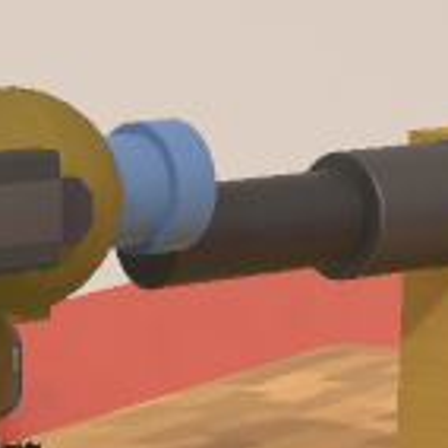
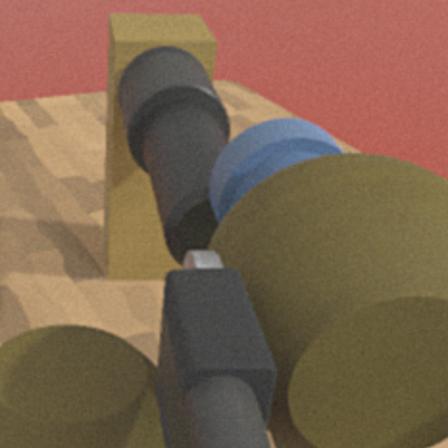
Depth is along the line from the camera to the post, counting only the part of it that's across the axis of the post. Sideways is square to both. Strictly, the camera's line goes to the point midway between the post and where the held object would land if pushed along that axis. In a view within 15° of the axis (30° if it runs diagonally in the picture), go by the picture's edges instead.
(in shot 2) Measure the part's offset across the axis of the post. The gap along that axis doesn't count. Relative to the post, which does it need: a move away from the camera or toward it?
away
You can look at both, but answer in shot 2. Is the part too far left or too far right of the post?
right
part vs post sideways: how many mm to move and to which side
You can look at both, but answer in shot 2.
15.9 mm, left
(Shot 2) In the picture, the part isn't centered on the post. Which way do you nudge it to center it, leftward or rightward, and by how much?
Leftward, 15.9 mm
